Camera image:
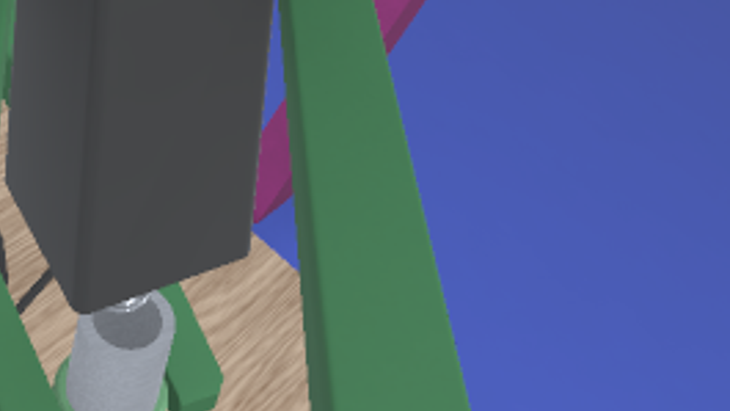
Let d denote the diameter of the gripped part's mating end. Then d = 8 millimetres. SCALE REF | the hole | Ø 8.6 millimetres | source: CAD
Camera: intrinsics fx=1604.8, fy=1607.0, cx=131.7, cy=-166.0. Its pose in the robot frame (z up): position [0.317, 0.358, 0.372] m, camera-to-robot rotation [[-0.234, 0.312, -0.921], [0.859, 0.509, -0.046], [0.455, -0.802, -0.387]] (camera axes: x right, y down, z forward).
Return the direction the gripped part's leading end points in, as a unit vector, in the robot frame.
[-0.28, 0.33, -0.90]
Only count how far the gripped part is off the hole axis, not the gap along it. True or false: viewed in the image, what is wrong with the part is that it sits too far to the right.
False
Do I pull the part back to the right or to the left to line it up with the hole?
right
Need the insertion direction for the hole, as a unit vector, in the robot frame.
[-0.27, 0.26, -0.93]
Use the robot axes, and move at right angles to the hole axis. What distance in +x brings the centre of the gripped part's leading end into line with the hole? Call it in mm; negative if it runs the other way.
0.5
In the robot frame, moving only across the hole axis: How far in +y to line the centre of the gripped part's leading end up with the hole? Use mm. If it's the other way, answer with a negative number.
1.8
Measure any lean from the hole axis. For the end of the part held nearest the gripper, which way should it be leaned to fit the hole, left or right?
right
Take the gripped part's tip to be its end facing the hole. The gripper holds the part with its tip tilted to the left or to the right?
The tip is tilted to the right.
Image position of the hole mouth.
(127, 319)
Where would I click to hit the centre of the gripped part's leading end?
(119, 287)
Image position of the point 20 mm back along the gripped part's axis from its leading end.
(128, 173)
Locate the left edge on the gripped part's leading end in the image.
(88, 281)
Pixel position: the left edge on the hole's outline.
(93, 310)
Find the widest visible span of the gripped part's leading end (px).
64
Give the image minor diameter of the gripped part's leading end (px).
52
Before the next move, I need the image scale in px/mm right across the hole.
8.3
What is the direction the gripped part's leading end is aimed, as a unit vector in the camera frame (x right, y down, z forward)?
[-0.06, 0.80, 0.59]
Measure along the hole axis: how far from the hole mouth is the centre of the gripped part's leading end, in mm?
4.7 mm
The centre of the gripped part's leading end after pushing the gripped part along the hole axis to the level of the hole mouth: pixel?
(114, 311)
